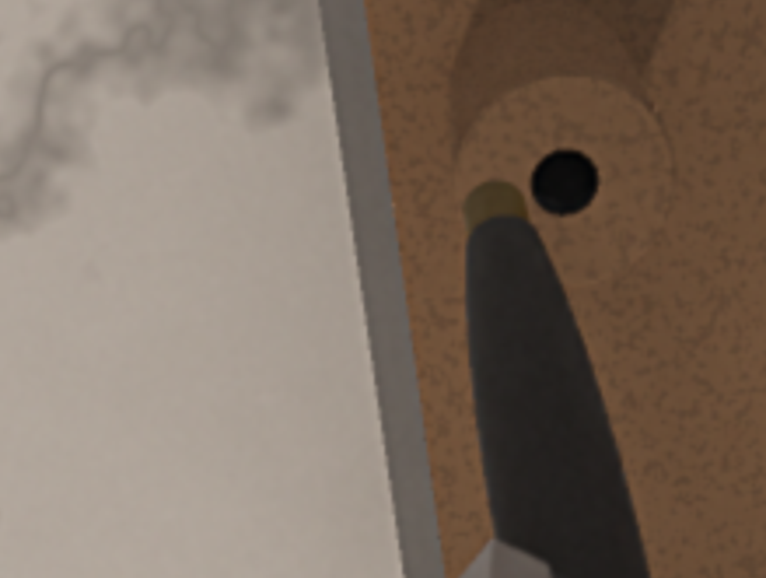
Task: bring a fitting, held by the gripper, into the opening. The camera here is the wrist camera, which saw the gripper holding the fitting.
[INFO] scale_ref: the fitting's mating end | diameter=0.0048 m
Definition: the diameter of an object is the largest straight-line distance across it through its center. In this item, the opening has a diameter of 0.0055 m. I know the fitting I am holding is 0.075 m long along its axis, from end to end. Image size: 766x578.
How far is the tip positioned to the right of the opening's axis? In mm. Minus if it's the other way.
-6.0
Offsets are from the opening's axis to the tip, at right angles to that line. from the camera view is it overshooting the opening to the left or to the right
to the left
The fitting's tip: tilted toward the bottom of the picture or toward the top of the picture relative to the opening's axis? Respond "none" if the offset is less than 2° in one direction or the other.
up
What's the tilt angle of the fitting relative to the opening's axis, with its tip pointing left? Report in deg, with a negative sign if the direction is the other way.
5
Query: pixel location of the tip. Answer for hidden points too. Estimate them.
(493, 207)
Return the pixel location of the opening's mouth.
(564, 182)
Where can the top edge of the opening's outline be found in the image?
(567, 148)
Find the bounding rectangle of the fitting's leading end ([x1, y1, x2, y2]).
[462, 178, 525, 235]
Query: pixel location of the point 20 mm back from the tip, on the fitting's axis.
(523, 340)
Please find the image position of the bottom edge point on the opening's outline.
(562, 216)
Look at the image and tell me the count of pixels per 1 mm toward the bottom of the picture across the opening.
12.4
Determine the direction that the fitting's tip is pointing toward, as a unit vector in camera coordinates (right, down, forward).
[0.03, -0.61, 0.79]
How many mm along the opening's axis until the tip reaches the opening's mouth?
Can't tell exactly from nearly end-on: roughly 0 to 18 mm. A side view would help.
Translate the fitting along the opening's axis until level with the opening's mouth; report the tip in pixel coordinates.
(489, 177)
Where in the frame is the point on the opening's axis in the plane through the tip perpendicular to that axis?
(573, 212)
